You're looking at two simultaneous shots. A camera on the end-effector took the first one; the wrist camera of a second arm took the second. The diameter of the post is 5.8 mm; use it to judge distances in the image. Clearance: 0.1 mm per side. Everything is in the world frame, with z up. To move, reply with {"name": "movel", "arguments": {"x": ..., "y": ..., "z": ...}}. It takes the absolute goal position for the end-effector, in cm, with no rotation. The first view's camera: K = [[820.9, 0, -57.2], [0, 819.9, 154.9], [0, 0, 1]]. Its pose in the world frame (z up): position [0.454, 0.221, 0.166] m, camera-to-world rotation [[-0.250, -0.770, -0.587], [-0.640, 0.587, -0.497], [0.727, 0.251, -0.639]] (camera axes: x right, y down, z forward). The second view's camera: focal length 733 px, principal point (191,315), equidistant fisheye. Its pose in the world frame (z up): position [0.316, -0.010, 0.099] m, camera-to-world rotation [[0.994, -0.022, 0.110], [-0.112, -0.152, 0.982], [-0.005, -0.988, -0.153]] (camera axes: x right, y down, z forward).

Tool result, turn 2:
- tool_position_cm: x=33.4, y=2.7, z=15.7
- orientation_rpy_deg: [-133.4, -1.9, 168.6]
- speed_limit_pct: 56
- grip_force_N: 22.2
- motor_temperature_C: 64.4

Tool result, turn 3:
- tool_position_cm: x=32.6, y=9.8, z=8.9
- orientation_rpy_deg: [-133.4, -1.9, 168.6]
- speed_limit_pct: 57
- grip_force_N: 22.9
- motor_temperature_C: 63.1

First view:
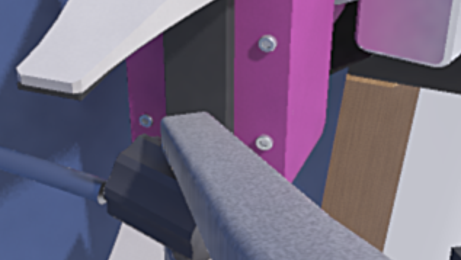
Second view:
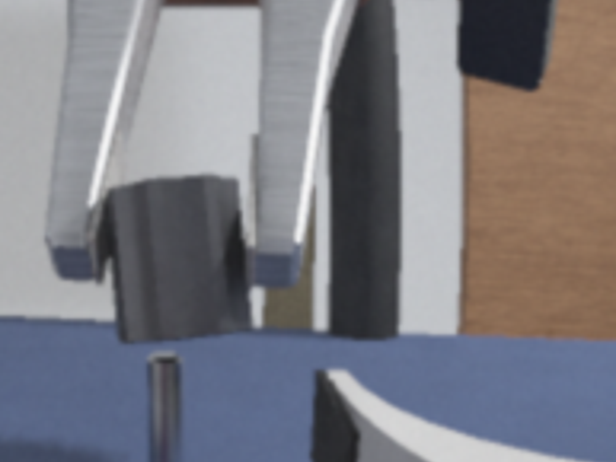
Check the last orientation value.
[-133.4, -1.9, 168.6]
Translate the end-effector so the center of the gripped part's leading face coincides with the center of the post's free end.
{"name": "movel", "arguments": {"x": 32.3, "y": 10.3, "z": 8.5}}
